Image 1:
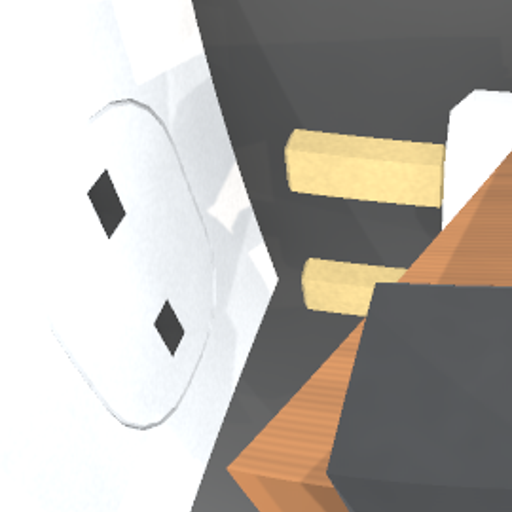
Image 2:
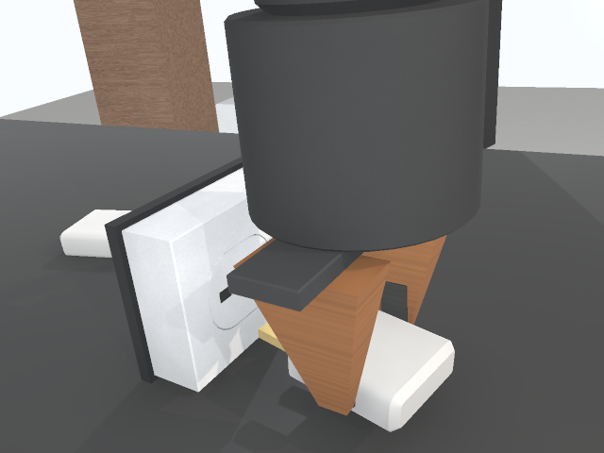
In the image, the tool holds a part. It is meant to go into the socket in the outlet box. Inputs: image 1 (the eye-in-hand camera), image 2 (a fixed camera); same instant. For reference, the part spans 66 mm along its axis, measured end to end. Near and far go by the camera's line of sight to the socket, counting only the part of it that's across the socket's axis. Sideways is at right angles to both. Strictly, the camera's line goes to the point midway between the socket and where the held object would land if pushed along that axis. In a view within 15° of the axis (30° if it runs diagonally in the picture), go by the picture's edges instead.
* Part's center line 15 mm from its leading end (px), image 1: (413, 239)
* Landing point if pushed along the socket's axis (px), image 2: (245, 305)
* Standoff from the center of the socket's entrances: 18 mm
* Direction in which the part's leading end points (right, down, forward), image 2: [-0.76, -0.28, 0.59]
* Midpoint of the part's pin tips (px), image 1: (297, 226)
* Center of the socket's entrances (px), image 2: (242, 281)

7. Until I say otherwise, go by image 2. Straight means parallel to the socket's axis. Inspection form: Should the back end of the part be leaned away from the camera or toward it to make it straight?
The back end should be leaned 4° away from the camera.

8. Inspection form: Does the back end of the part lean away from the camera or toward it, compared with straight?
The back end leans 4° toward the camera.
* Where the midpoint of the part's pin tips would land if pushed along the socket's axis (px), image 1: (175, 214)
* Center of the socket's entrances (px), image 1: (139, 271)
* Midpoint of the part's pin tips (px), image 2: (282, 315)
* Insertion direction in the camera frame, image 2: [-0.85, -0.15, 0.51]
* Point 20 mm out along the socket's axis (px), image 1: (282, 291)

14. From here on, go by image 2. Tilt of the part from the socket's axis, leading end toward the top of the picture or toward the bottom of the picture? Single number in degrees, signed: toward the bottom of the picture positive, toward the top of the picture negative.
-9
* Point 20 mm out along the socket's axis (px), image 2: (283, 291)

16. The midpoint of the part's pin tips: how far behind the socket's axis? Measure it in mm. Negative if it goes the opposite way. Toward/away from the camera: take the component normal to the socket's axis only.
+7

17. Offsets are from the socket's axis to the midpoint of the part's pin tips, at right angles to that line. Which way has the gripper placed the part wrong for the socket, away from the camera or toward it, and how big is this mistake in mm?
Away from the camera, 7 mm.

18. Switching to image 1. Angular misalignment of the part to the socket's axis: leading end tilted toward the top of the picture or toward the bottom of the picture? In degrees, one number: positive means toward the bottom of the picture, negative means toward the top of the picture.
-3
